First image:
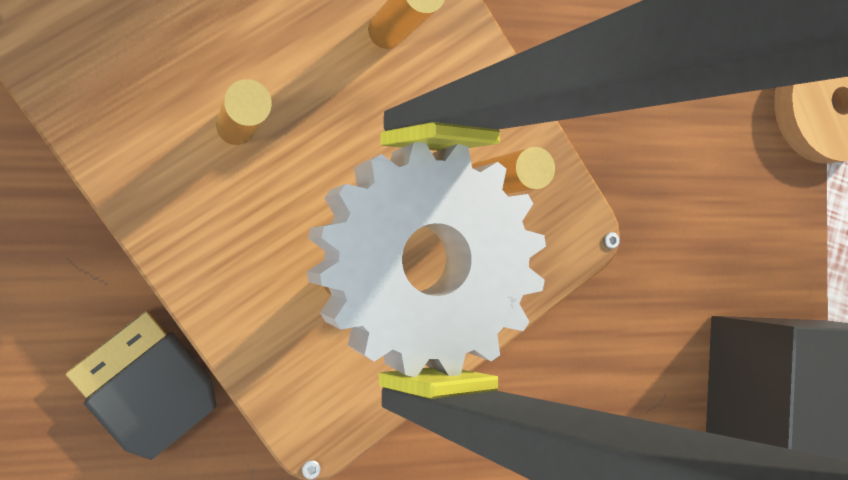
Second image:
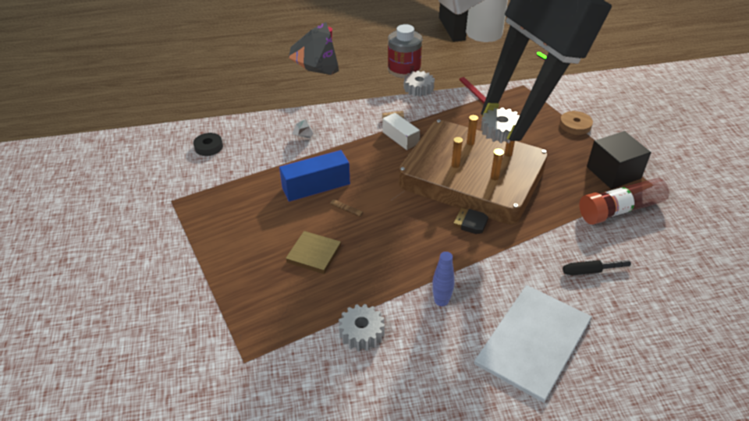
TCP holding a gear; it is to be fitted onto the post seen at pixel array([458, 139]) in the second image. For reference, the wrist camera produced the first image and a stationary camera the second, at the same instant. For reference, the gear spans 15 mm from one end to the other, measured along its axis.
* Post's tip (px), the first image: [248, 102]
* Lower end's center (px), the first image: [414, 258]
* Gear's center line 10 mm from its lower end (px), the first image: [429, 259]
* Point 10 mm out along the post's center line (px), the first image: [252, 94]
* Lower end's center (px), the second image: [500, 131]
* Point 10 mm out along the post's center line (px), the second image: [459, 132]
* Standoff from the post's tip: 21.3 mm
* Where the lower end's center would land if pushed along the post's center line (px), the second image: [498, 147]
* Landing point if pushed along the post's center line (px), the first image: [387, 256]
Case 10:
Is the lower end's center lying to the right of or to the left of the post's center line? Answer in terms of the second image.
Right
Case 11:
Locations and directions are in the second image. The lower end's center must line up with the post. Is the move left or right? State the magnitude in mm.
Left, 41.9 mm
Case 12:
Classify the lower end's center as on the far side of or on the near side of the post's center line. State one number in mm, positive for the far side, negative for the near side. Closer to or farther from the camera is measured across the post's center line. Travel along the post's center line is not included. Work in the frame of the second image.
-5.9
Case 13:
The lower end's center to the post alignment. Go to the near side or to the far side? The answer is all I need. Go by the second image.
Far side
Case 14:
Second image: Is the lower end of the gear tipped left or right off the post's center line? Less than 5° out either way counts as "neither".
neither
